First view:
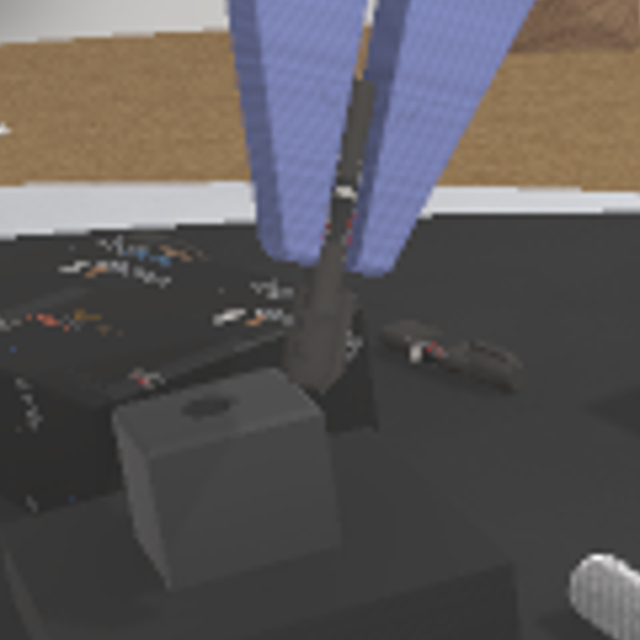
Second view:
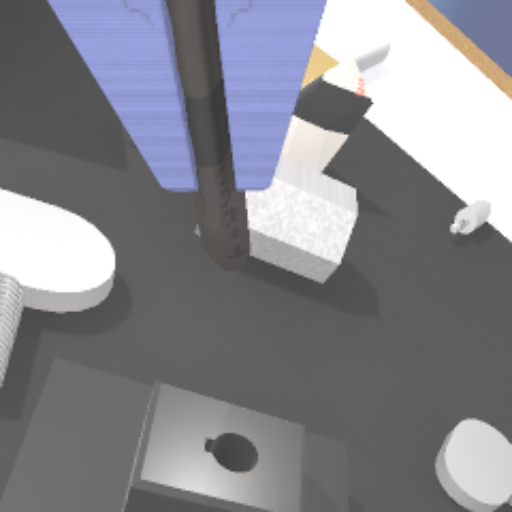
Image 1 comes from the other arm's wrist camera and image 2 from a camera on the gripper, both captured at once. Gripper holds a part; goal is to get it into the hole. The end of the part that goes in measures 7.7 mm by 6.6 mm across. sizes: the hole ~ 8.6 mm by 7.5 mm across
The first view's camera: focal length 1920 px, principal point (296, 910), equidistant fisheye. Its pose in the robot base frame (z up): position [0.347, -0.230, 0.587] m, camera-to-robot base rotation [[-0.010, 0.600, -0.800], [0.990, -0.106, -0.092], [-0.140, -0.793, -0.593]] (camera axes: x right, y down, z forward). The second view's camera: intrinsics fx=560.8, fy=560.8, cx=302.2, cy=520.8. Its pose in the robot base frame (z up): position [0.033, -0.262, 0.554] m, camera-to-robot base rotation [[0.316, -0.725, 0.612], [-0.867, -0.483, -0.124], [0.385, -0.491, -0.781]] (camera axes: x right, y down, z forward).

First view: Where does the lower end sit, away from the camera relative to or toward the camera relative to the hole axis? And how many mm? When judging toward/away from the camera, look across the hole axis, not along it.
27.1 mm toward
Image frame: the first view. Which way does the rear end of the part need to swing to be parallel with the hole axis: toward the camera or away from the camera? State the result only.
Toward
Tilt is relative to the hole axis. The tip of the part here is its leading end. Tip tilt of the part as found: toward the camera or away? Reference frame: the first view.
As found, the tip is tilted 15° toward the camera.
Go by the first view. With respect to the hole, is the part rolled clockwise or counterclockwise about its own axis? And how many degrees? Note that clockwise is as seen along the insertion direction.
12° clockwise
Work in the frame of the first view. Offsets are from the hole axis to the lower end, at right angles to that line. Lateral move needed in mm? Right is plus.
-13.5 mm
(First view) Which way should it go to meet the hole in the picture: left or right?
Left
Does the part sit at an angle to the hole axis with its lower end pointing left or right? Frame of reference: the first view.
Left
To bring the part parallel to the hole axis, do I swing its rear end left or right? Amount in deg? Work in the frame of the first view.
19° left
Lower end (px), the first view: (304, 385)
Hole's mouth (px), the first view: (206, 407)
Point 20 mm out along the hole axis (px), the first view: (183, 276)
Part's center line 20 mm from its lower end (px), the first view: (332, 231)
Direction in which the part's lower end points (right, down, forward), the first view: [-0.17, 0.92, 0.34]
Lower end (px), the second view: (231, 261)
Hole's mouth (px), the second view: (235, 452)
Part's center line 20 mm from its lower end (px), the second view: (214, 136)
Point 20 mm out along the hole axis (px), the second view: (281, 360)
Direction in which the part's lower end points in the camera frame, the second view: [0.00, 0.39, 0.92]
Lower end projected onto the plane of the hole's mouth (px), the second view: (213, 315)
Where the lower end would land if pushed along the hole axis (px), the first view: (317, 465)
